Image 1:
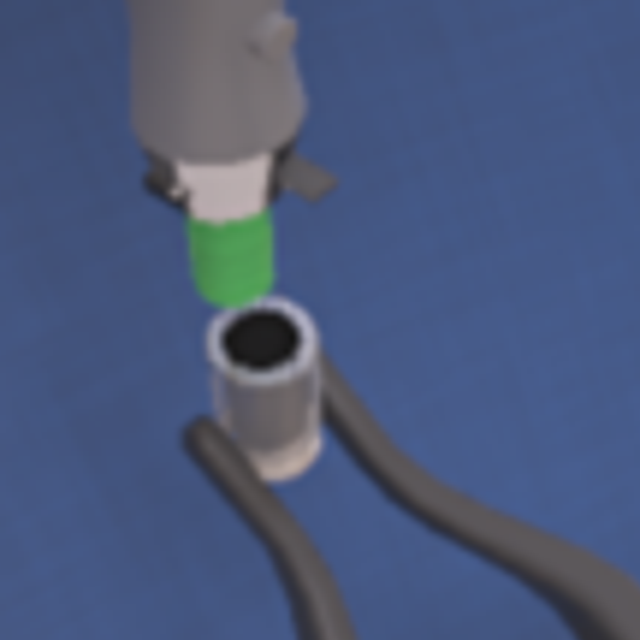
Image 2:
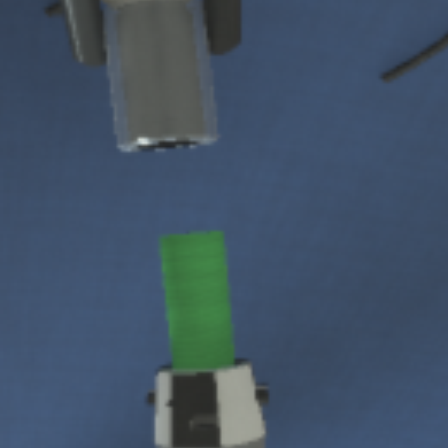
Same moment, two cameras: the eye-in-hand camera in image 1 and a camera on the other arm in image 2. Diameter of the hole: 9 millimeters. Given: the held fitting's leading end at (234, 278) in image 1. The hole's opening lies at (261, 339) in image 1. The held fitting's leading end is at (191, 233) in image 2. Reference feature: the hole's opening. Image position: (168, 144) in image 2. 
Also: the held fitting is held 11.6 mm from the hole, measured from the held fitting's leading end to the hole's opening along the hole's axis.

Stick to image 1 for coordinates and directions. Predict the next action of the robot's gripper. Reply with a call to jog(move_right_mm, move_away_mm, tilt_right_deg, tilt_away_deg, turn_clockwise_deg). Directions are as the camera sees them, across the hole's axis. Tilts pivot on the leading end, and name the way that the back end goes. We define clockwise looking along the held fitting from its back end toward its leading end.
jog(2.2, -0.1, 0, 0, 0)
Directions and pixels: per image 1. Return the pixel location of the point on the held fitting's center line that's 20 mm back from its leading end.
(221, 153)
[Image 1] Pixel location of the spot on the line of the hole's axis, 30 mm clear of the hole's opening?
(248, 163)
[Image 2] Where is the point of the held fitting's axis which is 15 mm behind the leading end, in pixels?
(202, 347)
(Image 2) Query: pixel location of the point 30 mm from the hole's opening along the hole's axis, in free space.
(192, 376)
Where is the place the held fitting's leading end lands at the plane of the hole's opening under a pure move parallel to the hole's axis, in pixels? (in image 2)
(181, 144)
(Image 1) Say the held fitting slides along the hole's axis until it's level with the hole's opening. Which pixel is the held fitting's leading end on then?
(240, 340)
